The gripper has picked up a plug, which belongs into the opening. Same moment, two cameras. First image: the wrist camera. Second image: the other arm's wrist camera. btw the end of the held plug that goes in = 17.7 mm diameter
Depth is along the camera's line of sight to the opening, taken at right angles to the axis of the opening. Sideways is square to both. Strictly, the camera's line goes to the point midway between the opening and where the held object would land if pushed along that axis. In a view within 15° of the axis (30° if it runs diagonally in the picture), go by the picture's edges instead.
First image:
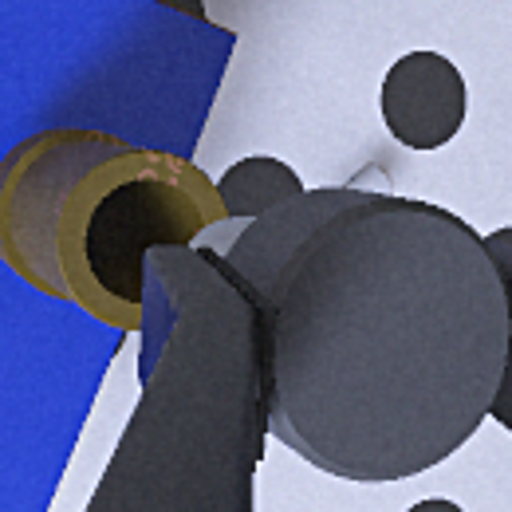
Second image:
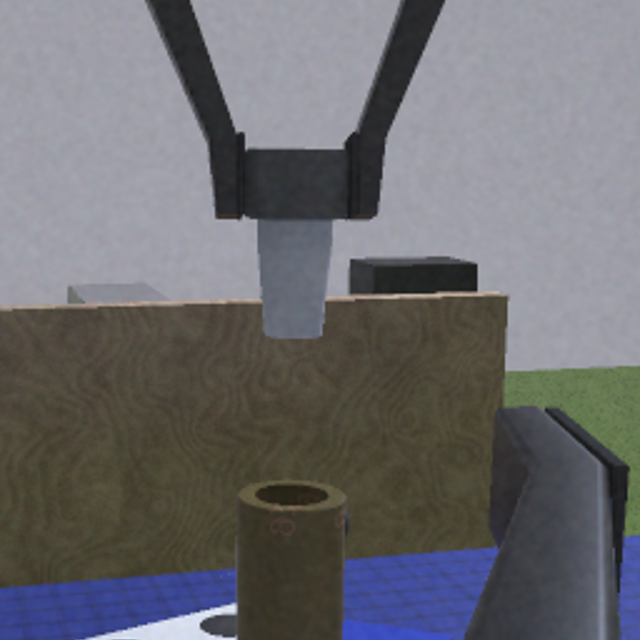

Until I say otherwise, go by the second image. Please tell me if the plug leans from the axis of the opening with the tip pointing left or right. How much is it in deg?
0°
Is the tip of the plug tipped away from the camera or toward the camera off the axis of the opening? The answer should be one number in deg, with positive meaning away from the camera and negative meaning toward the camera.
0
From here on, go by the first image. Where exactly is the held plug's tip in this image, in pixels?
[235, 276]
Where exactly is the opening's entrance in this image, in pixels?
[146, 241]
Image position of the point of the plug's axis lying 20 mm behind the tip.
[296, 302]
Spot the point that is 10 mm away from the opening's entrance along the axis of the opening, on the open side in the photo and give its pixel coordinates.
[164, 248]
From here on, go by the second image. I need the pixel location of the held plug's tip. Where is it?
[293, 334]
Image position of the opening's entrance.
[291, 494]
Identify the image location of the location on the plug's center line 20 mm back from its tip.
[294, 251]
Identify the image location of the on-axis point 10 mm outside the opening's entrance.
[292, 455]
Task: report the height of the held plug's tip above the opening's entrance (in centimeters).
4.0
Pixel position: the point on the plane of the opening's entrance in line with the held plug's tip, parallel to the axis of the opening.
[290, 494]
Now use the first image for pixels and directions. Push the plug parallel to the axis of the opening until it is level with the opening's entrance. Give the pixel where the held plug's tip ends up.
[147, 241]
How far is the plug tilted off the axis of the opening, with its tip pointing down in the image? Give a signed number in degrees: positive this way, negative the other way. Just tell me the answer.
0
